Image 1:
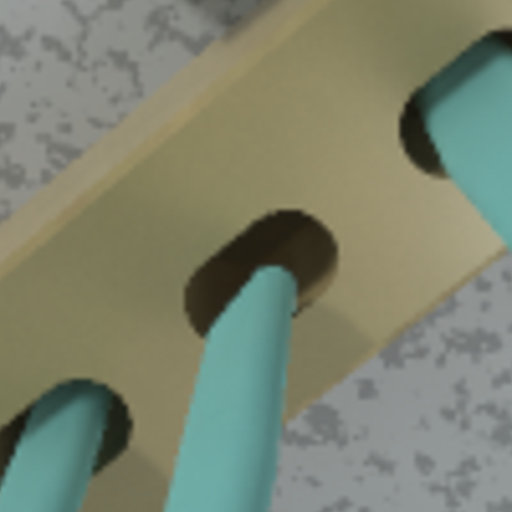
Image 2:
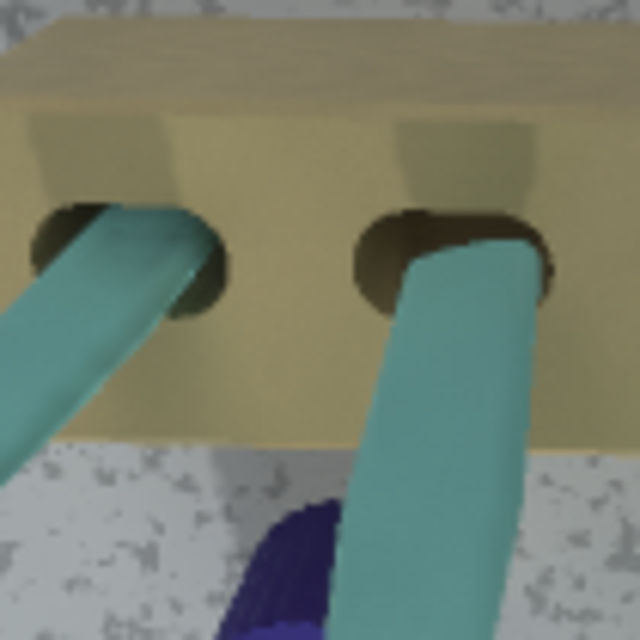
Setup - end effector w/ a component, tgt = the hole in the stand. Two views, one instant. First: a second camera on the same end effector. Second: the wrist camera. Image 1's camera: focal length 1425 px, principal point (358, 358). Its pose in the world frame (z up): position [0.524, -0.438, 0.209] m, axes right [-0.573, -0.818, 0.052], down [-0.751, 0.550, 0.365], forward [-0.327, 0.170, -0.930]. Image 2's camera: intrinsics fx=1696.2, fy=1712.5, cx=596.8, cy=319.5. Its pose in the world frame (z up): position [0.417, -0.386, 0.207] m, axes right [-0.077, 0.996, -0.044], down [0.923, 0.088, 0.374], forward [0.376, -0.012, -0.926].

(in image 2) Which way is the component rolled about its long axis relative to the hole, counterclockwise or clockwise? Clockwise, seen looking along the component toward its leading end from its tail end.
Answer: counterclockwise
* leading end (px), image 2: (474, 258)
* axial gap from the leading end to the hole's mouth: 0.5 mm
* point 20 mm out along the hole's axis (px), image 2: (426, 343)
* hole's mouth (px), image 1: (261, 280)
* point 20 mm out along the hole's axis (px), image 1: (258, 337)
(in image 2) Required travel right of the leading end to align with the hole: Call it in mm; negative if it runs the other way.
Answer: -1.8
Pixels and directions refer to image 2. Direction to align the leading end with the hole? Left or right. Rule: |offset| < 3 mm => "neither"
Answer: neither
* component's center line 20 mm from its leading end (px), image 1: (242, 365)
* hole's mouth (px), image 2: (452, 268)
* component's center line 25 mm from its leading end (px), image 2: (458, 357)
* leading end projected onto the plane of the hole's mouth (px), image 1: (253, 300)
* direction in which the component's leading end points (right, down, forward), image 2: [-0.01, -0.39, 0.92]
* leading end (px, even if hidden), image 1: (253, 302)
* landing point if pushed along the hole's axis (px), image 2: (475, 257)
